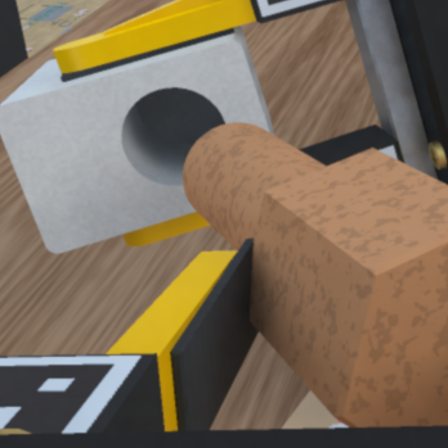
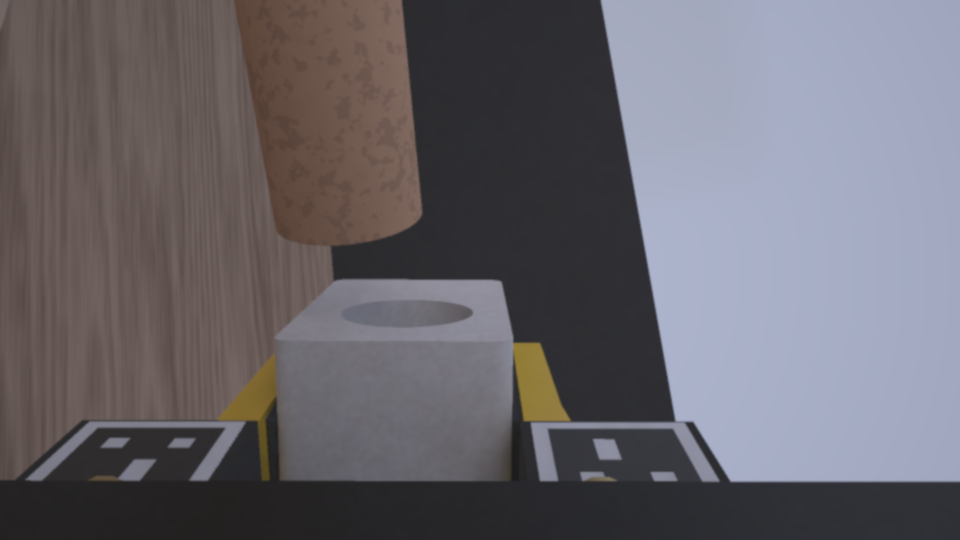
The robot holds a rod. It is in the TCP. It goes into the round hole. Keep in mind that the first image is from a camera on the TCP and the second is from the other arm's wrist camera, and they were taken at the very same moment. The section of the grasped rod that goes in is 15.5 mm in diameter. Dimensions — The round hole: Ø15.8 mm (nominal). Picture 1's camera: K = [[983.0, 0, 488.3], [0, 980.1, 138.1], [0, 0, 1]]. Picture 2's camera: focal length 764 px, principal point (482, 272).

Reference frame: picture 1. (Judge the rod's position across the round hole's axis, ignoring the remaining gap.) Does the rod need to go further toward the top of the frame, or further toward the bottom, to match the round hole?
Further toward the top
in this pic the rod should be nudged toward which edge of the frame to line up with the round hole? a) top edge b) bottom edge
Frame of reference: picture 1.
a
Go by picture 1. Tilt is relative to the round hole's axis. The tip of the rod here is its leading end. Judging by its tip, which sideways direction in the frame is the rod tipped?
Left
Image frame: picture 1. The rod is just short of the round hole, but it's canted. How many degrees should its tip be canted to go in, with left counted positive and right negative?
-16.2°
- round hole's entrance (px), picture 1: (175, 137)
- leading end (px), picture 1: (235, 173)
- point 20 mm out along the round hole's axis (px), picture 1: (168, 170)
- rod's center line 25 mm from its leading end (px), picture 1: (295, 219)
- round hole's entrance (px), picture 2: (407, 312)
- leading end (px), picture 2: (349, 217)
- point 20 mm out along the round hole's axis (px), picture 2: (405, 142)
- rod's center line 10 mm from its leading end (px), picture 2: (336, 124)
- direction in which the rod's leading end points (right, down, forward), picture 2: [0.06, 0.91, 0.42]
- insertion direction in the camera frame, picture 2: [-0.01, 0.99, 0.15]
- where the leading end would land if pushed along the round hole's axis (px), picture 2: (352, 326)
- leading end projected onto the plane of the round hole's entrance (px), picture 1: (234, 154)
